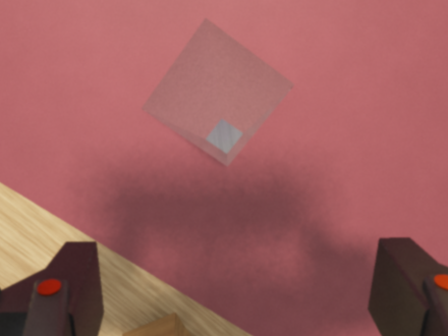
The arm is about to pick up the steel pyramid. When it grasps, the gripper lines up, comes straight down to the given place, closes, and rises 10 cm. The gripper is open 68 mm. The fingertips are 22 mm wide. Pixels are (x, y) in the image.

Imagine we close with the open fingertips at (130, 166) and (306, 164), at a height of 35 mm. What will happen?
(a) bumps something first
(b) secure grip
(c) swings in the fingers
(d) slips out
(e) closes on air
d
